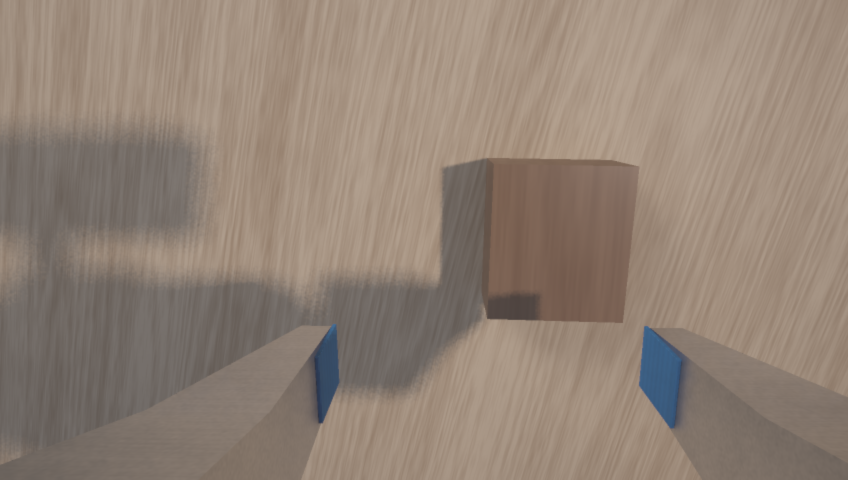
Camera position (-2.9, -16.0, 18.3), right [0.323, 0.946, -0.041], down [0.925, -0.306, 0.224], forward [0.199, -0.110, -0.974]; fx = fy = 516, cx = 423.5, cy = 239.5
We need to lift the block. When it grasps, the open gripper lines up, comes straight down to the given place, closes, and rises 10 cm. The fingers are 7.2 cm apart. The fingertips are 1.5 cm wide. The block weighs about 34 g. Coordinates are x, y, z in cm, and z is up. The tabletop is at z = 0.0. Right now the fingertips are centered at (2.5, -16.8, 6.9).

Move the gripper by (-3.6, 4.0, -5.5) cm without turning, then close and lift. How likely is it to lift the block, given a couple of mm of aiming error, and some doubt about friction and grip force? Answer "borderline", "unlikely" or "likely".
borderline

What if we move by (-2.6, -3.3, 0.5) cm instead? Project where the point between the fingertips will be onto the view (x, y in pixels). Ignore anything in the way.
(314, 304)

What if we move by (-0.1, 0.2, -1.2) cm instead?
(490, 330)

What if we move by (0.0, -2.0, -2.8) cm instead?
(414, 332)
